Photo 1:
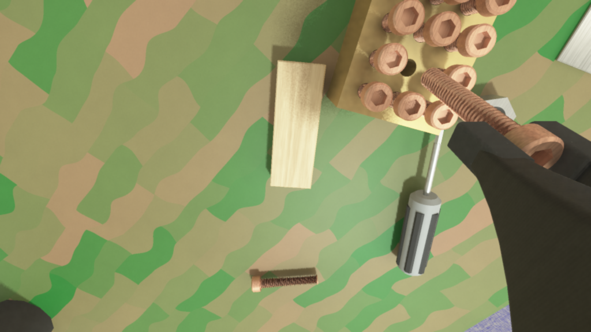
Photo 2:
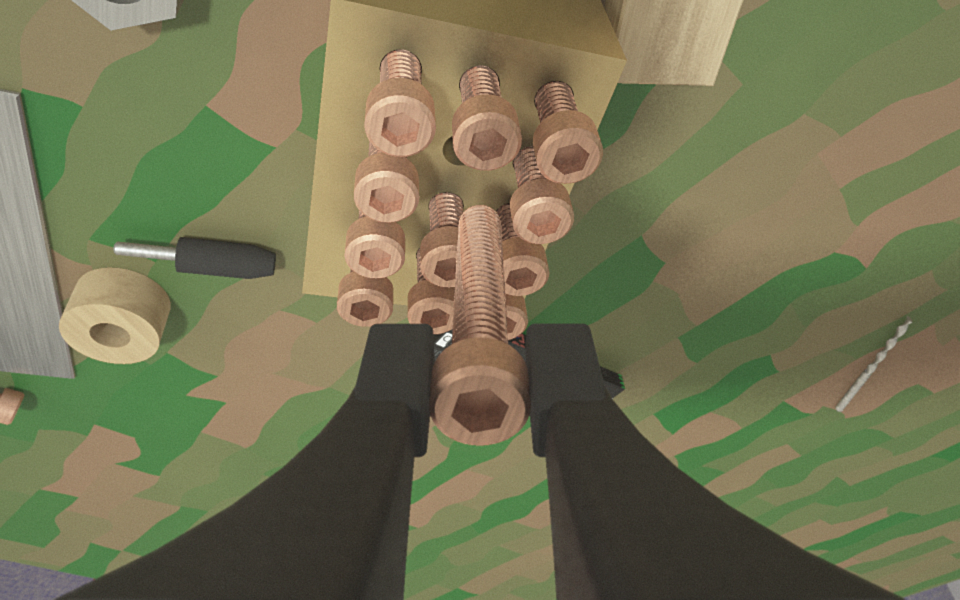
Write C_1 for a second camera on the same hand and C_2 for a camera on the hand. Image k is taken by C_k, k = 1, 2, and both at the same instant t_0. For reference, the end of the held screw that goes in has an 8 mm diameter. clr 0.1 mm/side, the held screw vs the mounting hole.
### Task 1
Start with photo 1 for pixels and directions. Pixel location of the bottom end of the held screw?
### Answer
[430, 77]
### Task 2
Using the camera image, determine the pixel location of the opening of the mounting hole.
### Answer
[407, 67]
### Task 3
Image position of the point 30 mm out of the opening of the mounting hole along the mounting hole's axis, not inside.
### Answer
[440, 71]
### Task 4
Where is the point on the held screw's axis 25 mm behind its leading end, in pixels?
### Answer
[467, 105]
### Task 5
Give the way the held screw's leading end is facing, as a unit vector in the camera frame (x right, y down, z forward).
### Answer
[-0.09, -0.62, 0.78]
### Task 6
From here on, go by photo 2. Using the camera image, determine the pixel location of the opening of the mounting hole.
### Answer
[461, 149]
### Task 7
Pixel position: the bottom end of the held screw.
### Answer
[479, 223]
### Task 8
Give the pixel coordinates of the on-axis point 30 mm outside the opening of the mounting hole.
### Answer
[470, 243]
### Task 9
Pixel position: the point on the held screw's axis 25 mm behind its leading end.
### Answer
[479, 290]
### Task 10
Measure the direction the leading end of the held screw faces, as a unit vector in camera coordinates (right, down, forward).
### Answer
[0.00, -0.51, 0.86]
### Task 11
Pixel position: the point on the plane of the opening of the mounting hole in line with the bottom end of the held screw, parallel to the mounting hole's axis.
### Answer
[470, 140]
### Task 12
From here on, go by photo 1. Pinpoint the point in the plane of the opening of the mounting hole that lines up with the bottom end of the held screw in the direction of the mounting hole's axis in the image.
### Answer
[403, 72]
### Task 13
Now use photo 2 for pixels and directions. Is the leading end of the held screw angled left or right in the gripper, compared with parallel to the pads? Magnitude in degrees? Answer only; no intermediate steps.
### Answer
0 deg
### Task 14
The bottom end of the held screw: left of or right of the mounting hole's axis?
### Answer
Right
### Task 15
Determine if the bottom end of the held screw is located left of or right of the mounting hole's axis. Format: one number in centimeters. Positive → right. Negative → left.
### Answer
0.22
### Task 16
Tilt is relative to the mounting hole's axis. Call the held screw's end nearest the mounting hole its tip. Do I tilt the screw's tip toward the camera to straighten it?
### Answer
Yes.
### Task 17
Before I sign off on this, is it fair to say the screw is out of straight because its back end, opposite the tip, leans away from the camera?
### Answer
No
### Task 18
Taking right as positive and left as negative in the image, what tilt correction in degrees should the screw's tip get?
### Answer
-3°
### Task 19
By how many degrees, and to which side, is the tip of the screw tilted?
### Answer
3° to the right
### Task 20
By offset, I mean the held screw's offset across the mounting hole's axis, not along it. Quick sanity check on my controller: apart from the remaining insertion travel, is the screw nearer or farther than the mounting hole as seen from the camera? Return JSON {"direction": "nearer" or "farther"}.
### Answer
{"direction": "nearer"}
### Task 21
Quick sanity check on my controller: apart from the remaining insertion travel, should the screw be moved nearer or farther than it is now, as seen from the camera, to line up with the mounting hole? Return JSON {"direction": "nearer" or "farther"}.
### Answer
{"direction": "farther"}
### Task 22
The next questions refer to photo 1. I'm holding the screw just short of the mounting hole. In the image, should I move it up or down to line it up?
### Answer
up
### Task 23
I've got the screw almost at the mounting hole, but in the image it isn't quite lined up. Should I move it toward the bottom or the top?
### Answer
top
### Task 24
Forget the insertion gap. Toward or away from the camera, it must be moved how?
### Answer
Away from the camera
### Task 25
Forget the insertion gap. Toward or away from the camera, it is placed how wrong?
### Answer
Too much toward the camera
